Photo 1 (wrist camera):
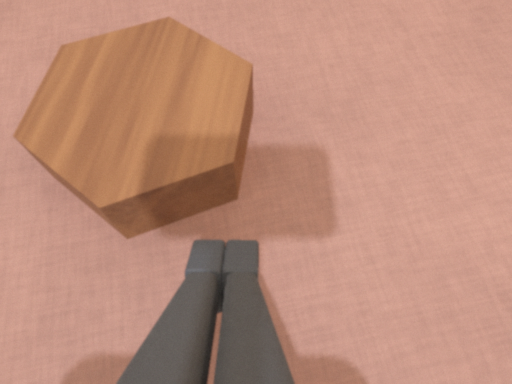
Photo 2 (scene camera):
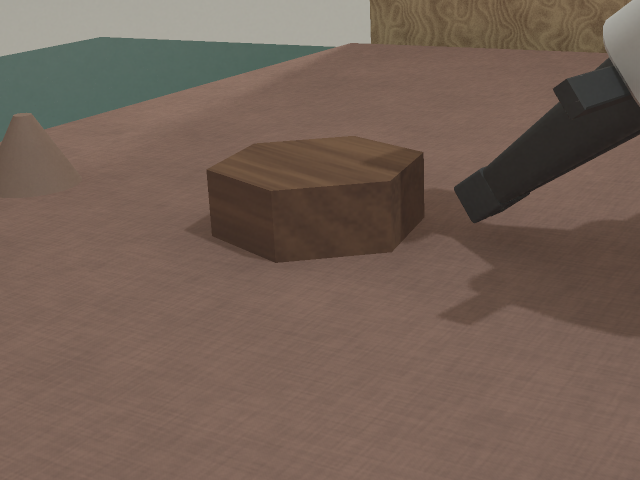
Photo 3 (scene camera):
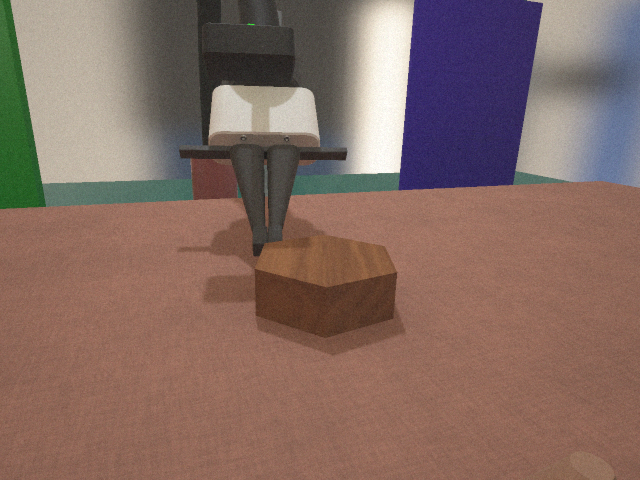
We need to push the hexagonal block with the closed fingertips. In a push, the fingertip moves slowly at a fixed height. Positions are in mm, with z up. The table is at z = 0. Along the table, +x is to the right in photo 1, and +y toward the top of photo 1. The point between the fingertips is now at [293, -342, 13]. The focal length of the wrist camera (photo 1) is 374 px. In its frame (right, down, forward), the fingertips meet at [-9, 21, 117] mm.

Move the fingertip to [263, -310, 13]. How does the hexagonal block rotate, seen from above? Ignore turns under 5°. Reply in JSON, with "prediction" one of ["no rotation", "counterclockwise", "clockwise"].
{"prediction": "clockwise"}
